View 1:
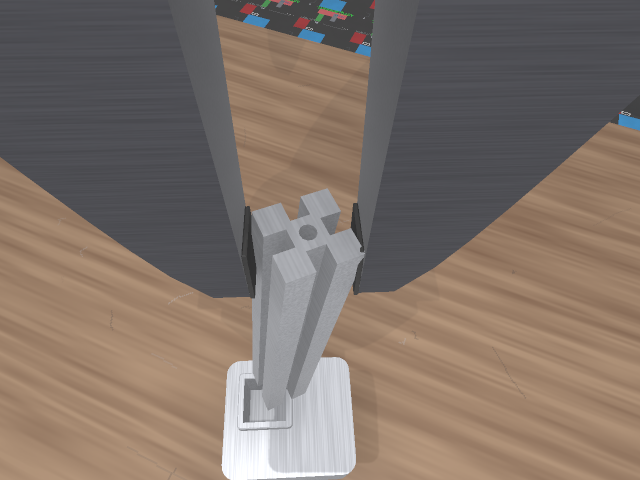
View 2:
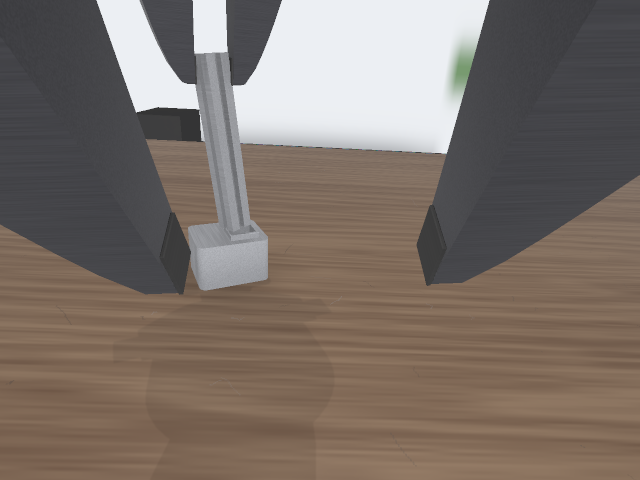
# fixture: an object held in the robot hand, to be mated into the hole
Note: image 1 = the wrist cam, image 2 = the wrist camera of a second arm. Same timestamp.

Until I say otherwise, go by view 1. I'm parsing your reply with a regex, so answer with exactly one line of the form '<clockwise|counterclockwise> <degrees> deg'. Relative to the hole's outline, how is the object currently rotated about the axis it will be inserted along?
counterclockwise 23.1 deg
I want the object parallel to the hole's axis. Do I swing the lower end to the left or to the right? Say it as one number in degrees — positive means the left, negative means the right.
-6.3
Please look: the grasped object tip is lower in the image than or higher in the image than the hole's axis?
Higher
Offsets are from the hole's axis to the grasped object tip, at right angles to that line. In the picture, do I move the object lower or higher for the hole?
Move it lower in the picture.
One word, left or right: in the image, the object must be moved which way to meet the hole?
left
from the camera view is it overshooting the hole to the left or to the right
to the right
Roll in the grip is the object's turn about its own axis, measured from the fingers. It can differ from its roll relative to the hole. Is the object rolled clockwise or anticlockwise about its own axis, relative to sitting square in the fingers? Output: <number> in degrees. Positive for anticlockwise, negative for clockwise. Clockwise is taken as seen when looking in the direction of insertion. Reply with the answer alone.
23.1
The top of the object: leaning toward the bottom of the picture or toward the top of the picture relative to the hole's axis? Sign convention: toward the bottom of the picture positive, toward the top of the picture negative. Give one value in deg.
-0.6
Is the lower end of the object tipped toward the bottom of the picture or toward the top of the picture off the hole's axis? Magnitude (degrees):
Down, 0.6°
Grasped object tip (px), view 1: (278, 382)
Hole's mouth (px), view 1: (264, 399)
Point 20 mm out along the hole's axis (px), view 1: (259, 387)
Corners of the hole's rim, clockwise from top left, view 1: (244, 378), (285, 376), (286, 420), (242, 422)
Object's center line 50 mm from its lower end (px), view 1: (287, 338)
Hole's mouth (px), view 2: (241, 228)
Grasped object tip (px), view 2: (235, 225)
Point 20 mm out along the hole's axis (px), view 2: (240, 201)
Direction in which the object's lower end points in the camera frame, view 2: [0.04, 0.90, 0.44]
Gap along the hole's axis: 5.0 mm
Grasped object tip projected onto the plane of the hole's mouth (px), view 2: (235, 232)
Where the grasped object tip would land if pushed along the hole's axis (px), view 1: (279, 385)
